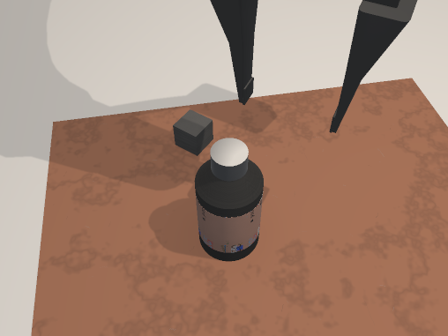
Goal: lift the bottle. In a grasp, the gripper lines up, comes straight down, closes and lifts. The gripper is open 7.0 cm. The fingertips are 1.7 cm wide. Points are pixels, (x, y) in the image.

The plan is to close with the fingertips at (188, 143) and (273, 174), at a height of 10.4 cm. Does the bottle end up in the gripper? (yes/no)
yes
